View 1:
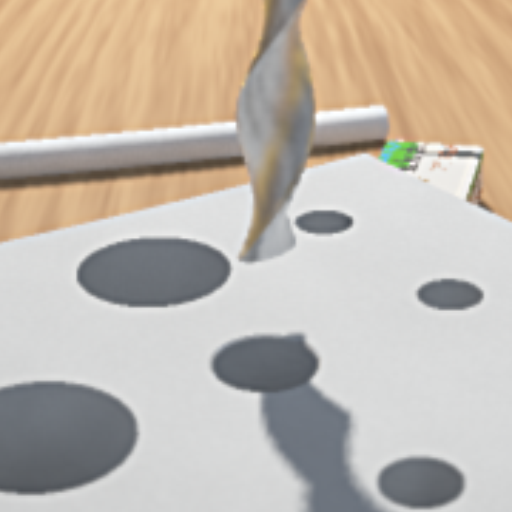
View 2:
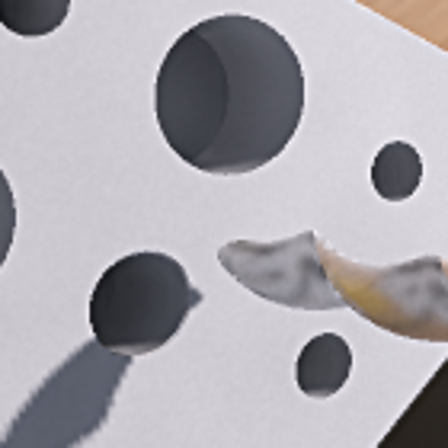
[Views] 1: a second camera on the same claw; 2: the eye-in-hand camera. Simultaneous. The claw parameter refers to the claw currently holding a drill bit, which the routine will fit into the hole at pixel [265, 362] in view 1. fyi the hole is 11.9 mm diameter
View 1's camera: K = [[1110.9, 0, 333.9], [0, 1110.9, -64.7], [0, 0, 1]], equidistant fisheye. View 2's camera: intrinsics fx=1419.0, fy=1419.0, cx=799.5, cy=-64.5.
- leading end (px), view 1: (267, 249)
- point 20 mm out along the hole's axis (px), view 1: (260, 199)
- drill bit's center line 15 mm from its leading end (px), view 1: (274, 129)
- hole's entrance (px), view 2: (141, 304)
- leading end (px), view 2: (250, 256)
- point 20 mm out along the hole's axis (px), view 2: (229, 317)
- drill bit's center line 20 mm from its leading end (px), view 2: (350, 279)
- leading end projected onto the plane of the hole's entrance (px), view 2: (211, 252)
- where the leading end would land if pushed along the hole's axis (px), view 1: (269, 318)
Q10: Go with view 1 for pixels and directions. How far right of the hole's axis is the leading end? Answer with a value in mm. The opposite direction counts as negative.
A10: 1
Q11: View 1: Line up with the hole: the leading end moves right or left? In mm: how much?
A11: 1 mm left
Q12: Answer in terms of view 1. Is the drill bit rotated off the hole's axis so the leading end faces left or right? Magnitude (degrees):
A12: 4° left
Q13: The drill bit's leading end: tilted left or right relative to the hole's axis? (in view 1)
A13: left
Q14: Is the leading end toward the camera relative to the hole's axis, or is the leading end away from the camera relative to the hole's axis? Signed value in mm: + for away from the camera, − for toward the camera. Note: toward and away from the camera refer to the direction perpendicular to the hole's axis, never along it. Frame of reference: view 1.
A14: 10
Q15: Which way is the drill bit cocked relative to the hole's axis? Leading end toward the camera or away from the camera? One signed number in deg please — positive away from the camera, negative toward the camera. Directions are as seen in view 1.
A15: 1
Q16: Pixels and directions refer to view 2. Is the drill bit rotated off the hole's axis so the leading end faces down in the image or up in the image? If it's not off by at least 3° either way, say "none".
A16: up
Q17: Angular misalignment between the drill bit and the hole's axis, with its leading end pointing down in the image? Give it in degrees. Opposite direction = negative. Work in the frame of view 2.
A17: -4
